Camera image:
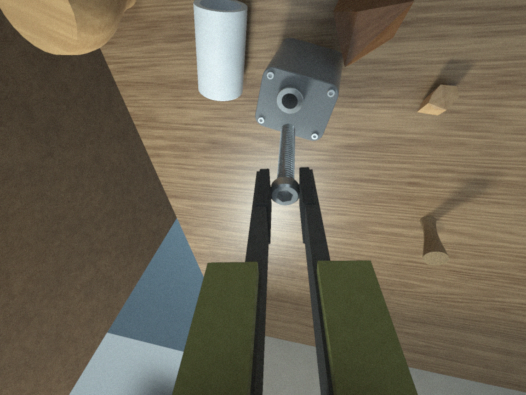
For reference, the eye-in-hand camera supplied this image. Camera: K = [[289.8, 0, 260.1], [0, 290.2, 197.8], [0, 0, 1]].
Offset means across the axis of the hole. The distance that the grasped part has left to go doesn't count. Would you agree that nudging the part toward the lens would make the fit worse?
No

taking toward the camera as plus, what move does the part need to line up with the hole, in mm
+13.4 mm

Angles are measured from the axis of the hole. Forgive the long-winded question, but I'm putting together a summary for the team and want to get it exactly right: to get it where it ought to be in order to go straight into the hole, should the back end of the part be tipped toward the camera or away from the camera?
Away

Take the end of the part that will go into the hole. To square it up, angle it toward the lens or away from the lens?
Toward the lens

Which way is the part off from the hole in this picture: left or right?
right

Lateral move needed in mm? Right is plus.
-5.6 mm
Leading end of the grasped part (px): (288, 129)
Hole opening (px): (289, 101)
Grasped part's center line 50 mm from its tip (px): (285, 176)
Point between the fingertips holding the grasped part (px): (284, 187)
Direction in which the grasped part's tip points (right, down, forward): [0.09, -0.70, 0.71]
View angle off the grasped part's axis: 31 degrees
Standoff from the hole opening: 11.8 mm
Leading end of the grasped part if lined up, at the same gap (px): (286, 109)
